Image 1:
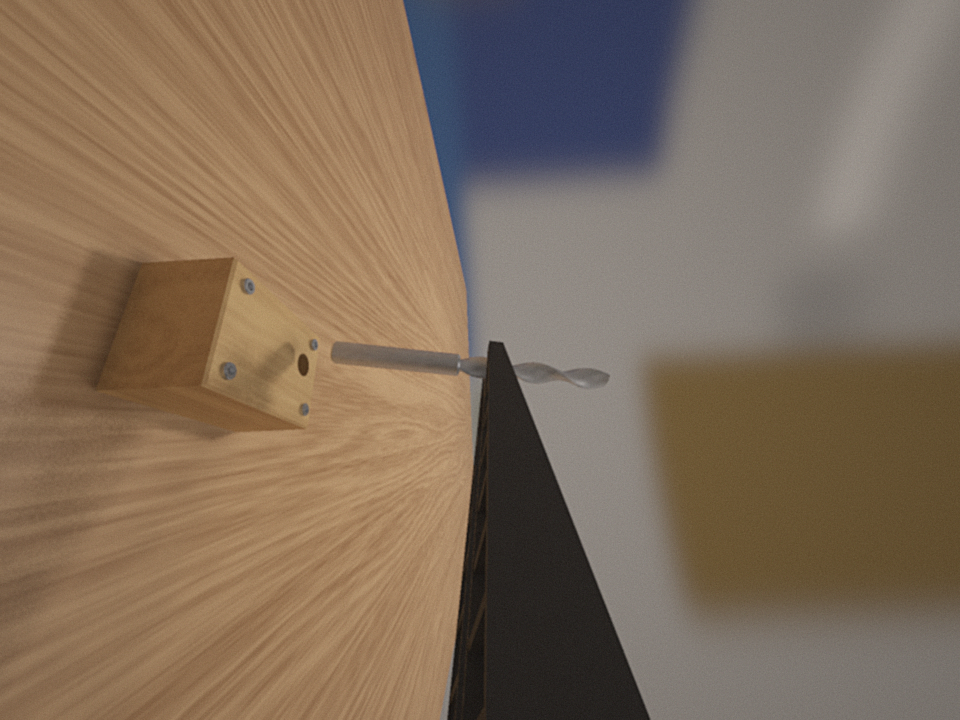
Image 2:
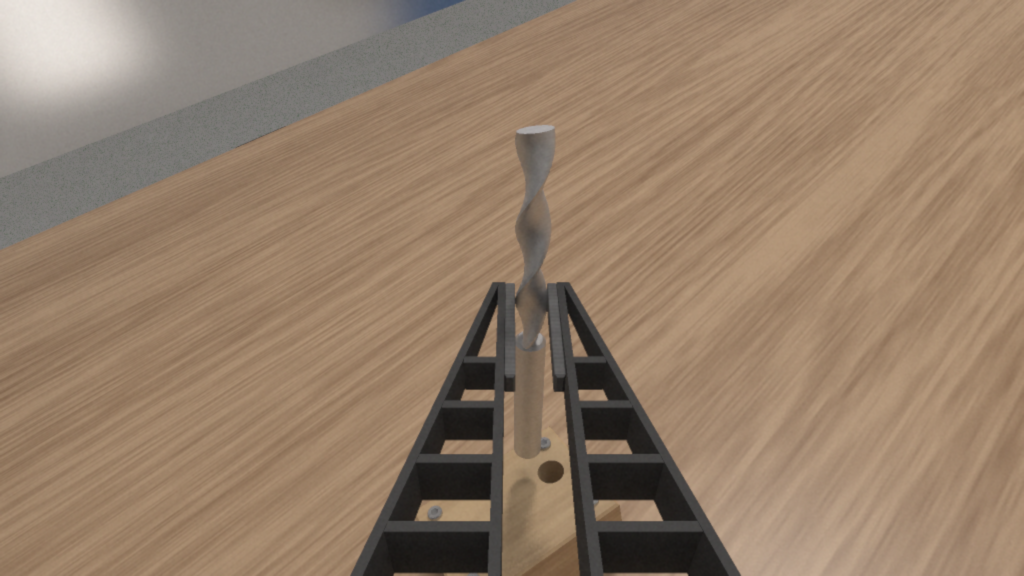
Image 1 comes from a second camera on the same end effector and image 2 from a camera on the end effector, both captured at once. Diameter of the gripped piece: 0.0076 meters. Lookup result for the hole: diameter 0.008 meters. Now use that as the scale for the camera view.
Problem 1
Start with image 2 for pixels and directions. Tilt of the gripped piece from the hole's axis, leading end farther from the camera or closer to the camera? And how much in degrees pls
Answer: farther, 2 degrees
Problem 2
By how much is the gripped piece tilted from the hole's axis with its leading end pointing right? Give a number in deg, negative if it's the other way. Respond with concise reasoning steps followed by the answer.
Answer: Leading end at (527, 449)
50 mm back along its center line: (530, 314)
If it were straight, that would be at (489, 316)
The difference has a component of 40.4 px right
At about 4.3 px/mm, that's 40.4 / 4.3 = 9.4 mm
Its back end leans asin(9.4 / 50) = 11° that way, so its leading end points left
Final answer: -11
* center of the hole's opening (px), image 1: (303, 364)
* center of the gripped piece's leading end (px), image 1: (333, 352)
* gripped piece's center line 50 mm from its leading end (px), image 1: (481, 367)
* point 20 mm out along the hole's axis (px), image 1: (360, 361)
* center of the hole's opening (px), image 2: (550, 471)
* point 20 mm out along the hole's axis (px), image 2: (539, 428)
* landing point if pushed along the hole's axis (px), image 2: (534, 474)
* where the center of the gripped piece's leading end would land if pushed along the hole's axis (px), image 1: (298, 353)
